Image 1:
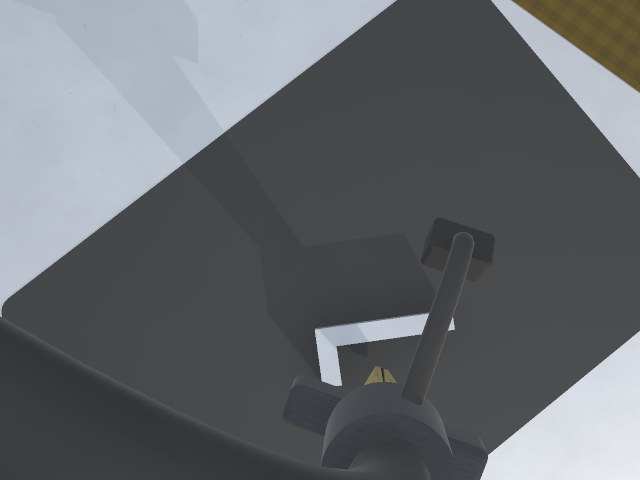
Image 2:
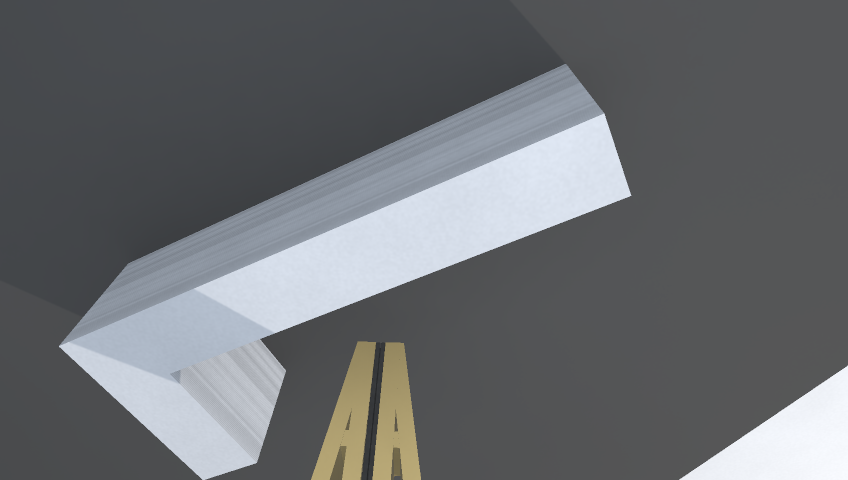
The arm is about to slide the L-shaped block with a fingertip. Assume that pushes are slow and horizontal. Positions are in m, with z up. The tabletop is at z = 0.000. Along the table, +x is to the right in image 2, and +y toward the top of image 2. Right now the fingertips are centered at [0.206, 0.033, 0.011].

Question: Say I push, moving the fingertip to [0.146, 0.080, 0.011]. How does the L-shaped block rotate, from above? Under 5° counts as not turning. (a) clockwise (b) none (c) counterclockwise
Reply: a
